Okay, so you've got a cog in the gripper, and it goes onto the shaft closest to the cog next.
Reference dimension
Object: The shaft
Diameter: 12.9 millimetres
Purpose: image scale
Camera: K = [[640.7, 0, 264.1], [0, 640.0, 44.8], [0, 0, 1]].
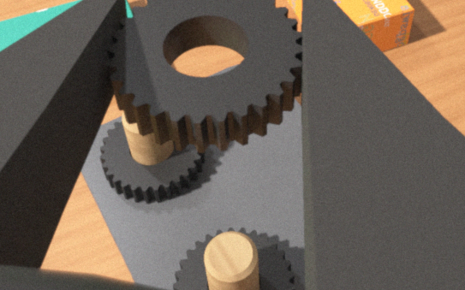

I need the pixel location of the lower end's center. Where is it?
x=208, y=74
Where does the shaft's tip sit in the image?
x=230, y=253
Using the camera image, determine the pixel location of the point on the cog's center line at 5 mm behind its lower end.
x=206, y=54
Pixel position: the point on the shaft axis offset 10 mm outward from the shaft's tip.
x=228, y=233
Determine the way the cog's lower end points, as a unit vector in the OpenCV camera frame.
[0.01, 0.70, 0.71]
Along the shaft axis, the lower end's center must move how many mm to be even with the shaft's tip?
64.4 mm
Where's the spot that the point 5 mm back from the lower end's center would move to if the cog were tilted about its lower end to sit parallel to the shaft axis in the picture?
x=206, y=54
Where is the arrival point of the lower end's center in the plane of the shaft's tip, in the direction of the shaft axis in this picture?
x=229, y=253
